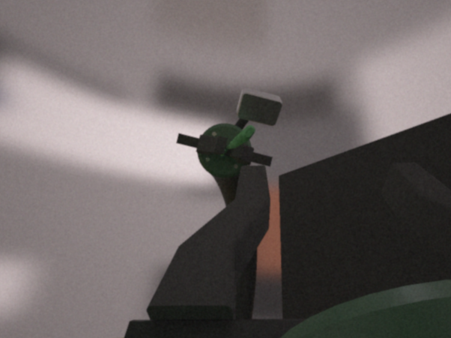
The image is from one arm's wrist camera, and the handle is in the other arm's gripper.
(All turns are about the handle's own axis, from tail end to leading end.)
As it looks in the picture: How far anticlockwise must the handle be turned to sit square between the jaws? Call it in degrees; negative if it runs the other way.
23
